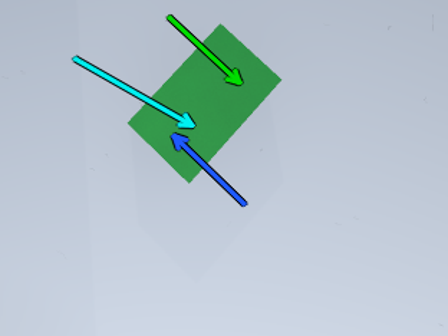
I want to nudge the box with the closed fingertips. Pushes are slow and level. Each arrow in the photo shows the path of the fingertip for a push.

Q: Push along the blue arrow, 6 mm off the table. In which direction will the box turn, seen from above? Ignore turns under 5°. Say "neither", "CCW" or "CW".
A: CW
